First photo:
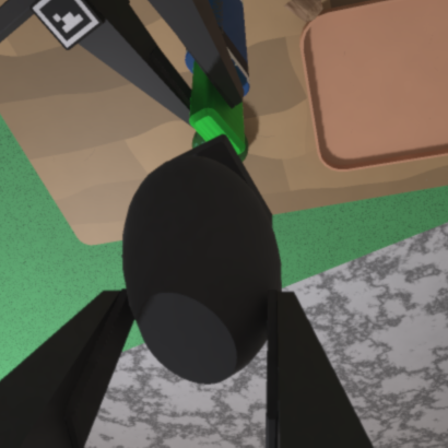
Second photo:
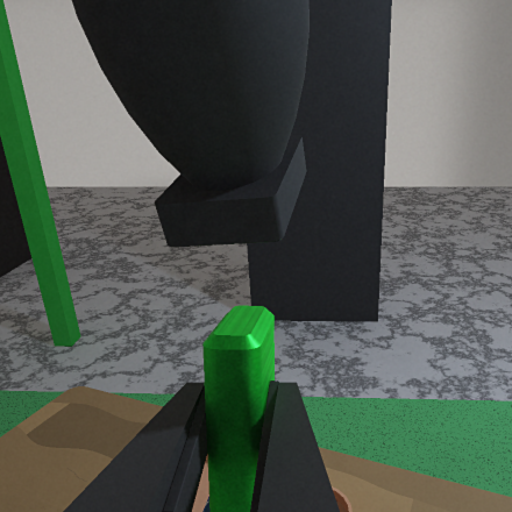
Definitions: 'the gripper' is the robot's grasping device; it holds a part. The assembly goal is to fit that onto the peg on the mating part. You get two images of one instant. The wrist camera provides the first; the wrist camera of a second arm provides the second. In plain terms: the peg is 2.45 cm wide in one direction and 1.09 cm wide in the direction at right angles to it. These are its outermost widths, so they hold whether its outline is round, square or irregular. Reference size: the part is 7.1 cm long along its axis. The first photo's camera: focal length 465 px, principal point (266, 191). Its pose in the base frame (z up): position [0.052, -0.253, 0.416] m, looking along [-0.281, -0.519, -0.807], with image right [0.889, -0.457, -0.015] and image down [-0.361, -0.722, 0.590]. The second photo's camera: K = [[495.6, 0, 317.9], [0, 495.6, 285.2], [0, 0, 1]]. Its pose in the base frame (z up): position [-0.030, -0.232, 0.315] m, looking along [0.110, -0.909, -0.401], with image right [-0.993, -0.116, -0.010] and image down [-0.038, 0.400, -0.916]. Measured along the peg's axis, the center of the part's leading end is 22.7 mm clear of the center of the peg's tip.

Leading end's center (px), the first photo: (223, 189)
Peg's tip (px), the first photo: (218, 138)
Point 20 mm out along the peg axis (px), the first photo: (217, 176)
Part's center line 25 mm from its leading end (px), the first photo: (214, 226)
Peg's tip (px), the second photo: (241, 319)
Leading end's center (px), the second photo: (245, 204)
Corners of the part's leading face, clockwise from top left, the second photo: (218, 177), (307, 170), (282, 242), (164, 248)
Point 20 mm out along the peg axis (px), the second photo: (239, 219)
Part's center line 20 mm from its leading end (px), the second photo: (224, 100)
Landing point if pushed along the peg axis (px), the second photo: (247, 313)
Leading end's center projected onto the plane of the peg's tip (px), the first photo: (222, 145)
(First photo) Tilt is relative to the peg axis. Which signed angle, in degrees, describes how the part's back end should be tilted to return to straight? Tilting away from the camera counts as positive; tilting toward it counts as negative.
+20°
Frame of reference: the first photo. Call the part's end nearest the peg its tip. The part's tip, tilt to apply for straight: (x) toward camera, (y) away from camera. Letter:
x
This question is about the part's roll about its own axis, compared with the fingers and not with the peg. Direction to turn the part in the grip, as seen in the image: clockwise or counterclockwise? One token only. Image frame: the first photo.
clockwise
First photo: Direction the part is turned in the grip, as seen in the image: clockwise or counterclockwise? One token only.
counterclockwise
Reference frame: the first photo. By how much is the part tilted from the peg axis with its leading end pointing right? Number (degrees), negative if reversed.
6
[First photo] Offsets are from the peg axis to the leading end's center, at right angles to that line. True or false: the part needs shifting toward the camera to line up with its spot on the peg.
True
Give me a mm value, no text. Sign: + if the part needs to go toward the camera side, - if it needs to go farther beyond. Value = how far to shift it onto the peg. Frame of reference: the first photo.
3.5
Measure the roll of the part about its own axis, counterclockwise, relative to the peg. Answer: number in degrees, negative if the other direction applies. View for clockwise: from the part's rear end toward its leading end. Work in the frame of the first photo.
-5
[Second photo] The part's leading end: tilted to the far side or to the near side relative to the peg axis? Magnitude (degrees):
18 degrees to the far side
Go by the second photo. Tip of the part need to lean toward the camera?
Yes
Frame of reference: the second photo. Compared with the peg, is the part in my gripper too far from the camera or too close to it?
It's too far from the camera.
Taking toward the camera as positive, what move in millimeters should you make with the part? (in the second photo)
3.7 mm
